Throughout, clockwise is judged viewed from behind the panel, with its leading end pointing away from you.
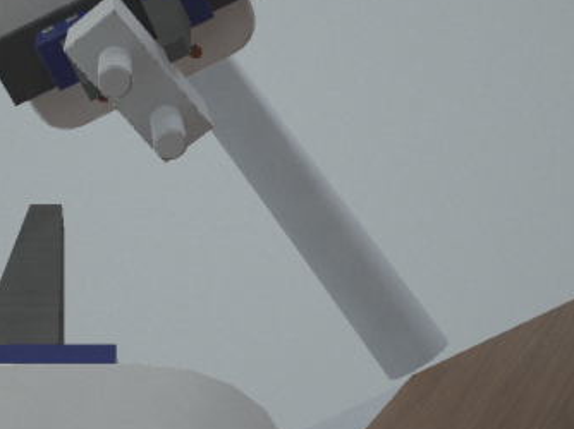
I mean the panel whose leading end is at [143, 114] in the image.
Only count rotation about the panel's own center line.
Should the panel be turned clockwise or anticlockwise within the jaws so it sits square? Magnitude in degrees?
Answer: Anticlockwise, 14°
